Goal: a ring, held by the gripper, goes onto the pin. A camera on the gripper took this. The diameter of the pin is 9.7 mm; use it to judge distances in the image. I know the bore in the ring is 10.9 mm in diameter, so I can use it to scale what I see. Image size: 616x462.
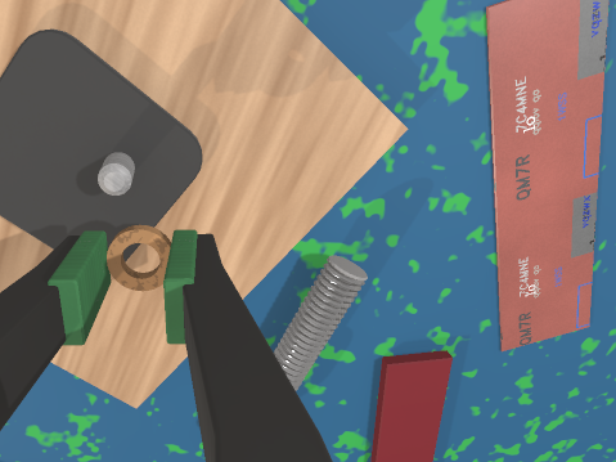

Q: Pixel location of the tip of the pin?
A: [114, 181]
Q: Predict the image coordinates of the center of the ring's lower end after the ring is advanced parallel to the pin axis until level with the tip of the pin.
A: [144, 241]
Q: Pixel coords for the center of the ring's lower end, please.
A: [142, 255]
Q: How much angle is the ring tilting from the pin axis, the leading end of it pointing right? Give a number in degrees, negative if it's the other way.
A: 5.0
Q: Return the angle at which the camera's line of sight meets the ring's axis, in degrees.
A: 24.9
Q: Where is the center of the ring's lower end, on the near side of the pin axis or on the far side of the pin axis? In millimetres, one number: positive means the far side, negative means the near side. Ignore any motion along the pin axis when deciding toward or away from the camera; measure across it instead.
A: 16.3
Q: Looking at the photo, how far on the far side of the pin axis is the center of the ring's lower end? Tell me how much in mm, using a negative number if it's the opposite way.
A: 16.3
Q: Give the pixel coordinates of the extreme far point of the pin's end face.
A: [112, 191]
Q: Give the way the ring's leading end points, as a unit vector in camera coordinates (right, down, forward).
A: [0.01, -0.37, 0.93]
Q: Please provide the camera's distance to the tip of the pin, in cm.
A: 13.7 cm
